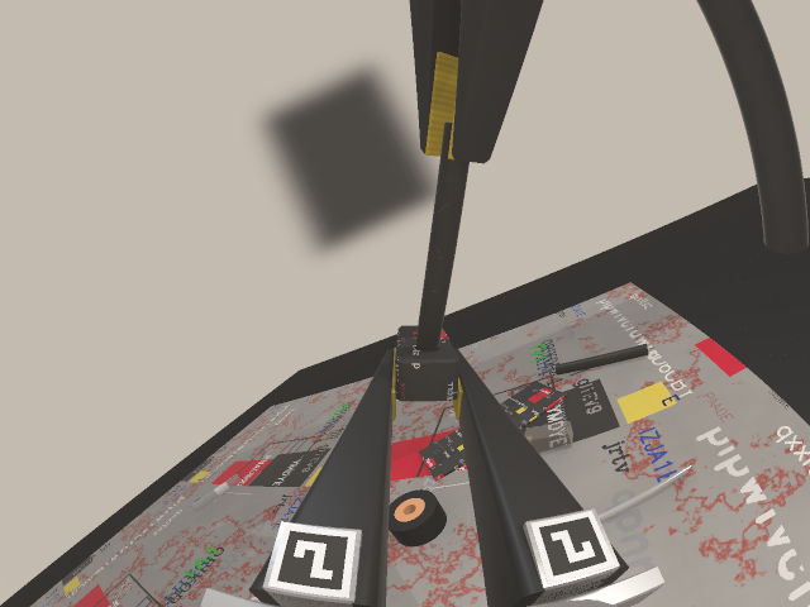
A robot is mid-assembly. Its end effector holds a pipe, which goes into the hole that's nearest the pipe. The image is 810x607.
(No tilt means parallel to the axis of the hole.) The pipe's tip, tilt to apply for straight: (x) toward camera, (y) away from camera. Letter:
x
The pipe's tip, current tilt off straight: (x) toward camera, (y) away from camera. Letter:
y
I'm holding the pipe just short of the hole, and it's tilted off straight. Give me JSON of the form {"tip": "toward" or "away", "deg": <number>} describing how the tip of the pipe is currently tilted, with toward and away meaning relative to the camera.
{"tip": "away", "deg": 20}
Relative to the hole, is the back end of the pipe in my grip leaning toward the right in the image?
Yes
